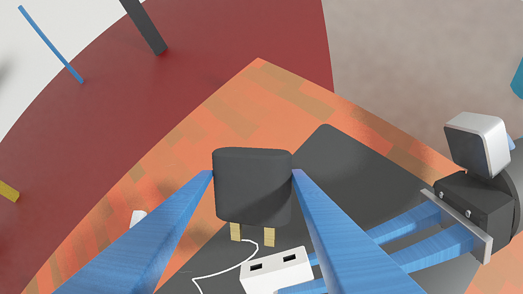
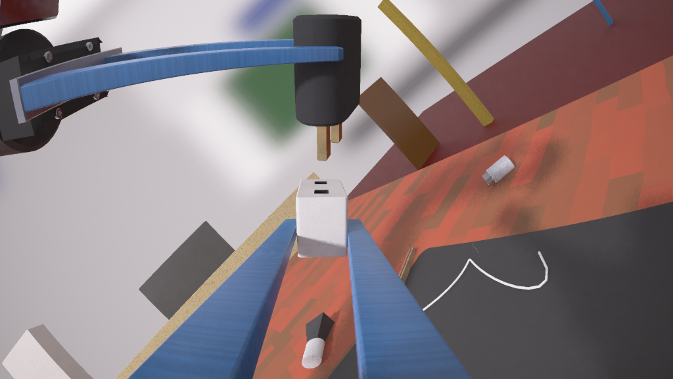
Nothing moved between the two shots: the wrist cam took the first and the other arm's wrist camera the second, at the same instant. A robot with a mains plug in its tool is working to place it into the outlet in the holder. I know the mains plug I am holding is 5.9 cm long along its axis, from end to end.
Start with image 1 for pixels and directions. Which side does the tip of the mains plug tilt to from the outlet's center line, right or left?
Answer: Left
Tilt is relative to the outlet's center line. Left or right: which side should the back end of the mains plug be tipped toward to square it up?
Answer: Left
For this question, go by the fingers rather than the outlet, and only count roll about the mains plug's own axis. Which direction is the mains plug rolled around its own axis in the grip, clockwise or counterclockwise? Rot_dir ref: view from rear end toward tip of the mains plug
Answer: Clockwise
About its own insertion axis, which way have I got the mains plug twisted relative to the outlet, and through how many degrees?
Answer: Clockwise, through 17.3 degrees.
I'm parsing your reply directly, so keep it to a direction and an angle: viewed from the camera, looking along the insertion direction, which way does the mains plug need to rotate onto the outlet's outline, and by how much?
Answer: counterclockwise 17.3°
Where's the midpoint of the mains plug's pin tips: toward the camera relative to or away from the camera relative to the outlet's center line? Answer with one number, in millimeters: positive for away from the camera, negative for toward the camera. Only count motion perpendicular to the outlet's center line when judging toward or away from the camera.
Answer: 6
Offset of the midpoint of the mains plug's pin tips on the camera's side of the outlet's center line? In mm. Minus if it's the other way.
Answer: -6
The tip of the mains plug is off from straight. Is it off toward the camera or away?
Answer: away
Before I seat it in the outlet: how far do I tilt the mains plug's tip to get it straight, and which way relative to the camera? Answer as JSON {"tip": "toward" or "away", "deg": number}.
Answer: {"tip": "toward", "deg": 4.6}
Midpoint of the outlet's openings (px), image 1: (272, 262)
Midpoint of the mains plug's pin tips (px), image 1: (253, 242)
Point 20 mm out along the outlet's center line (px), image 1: (262, 237)
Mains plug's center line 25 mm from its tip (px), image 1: (252, 206)
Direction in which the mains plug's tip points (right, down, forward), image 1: [0.01, 0.98, 0.19]
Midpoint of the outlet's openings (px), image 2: (321, 186)
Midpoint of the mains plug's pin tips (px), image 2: (330, 149)
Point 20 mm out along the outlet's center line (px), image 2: (320, 140)
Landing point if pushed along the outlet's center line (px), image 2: (330, 183)
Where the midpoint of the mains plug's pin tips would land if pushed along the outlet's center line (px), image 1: (261, 261)
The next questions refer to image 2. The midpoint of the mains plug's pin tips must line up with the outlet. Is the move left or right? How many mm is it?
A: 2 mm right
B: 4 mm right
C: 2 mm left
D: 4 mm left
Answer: D
